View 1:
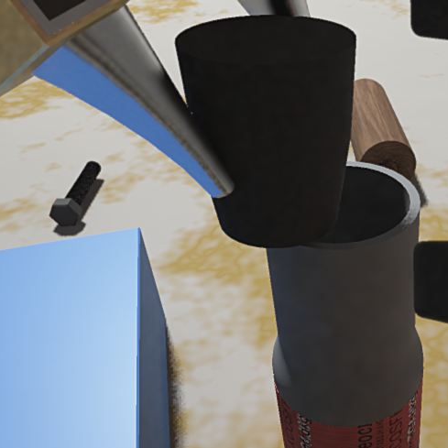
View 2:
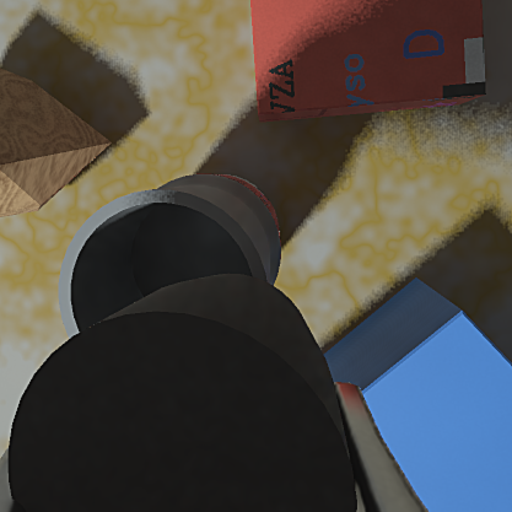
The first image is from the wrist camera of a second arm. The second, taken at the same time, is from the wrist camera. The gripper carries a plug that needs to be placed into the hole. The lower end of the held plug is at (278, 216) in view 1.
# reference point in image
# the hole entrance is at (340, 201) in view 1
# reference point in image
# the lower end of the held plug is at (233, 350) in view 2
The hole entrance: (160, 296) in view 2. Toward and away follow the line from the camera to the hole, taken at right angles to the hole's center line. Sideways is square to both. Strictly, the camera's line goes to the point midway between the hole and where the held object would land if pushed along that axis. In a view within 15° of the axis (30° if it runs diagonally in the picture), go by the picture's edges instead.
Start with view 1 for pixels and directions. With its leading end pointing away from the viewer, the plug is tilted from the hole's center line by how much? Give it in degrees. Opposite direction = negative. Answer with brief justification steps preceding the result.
If it were straight, the plug would be seen about 56° from end-on
It's seen about 60° from end-on
Its rear end leans 60 - 56 = 4° away from the viewer, so its leading end points toward the viewer
Final answer: -4
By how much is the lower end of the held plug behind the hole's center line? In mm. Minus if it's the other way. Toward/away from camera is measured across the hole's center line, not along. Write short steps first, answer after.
View 1: leading end at (278, 216), hole at (340, 201)
View 2: leading end at (233, 350), hole at (160, 296)
Let g be the gap along the axis, d the offset away from view 1's camera, and s the offset to the right in view 1
s ≈ -13.6 mm
In view 1 it looks -2.6 mm out along the axis: 0.84 g + 0.55 d + 0.03 s = -2.6
In view 2 it looks -1.9 mm out along the axis: 0.31 g + 0.92 d - 0.22 s = -1.9
Solving: g = 1.1 mm, d = -5.7 mm
Final answer: -5.7
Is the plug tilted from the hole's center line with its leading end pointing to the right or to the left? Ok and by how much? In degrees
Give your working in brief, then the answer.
Leading end at (278, 216)
30 mm back along its center line: (269, 78)
If it were straight, that would be at (262, 82)
The difference has a component of 6.8 px to the right
At about 5.4 px/mm, that's 6.8 / 5.4 = 1.3 mm
Its rear end leans asin(1.3 / 30) = 2° that way, so its leading end points to the left
Final answer: Left, 2°
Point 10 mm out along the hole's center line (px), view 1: (338, 162)
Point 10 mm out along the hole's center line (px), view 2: (145, 312)
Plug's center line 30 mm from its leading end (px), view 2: (189, 445)
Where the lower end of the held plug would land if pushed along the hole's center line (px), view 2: (234, 347)
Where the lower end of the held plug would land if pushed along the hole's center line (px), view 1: (279, 220)
